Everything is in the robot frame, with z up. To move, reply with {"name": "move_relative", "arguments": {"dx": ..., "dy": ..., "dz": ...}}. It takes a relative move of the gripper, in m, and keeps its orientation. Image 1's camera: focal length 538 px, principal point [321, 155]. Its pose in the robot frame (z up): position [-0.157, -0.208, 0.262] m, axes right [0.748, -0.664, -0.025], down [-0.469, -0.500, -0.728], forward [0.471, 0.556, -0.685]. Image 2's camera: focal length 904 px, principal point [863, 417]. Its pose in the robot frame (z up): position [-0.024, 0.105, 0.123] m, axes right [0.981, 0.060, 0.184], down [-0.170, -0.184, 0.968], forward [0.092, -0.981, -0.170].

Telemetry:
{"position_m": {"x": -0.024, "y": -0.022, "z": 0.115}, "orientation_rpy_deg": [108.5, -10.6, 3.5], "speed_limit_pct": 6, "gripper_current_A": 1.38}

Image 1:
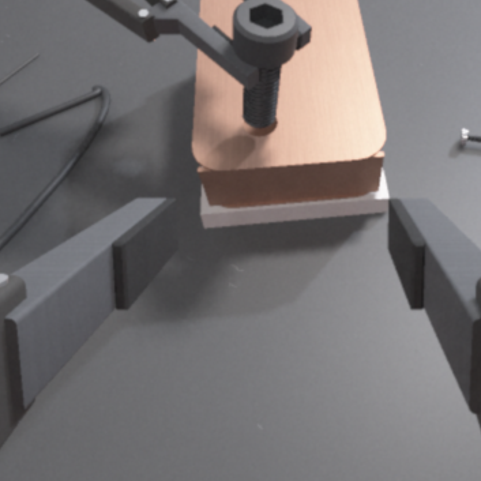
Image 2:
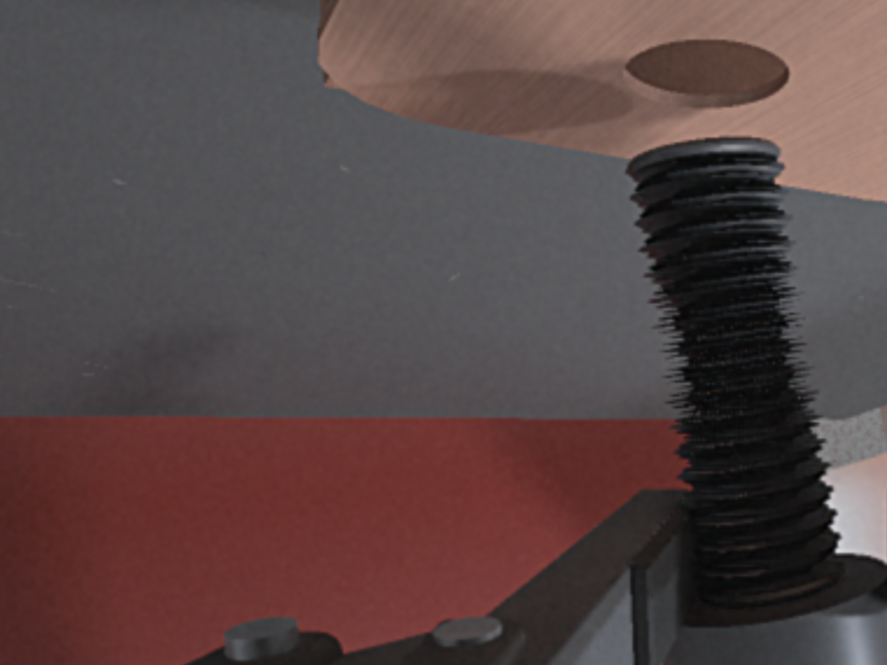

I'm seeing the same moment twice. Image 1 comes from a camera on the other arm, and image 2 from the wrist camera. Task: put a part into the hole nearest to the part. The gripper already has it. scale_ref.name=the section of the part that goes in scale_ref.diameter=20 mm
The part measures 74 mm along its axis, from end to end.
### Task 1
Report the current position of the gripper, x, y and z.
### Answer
{"x": -0.024, "y": -0.022, "z": 0.115}
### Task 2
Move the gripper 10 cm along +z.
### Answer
{"name": "move_relative", "arguments": {"dx": 0.000, "dy": 0.000, "dz": 0.100}}
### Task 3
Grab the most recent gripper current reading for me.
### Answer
1.38 A
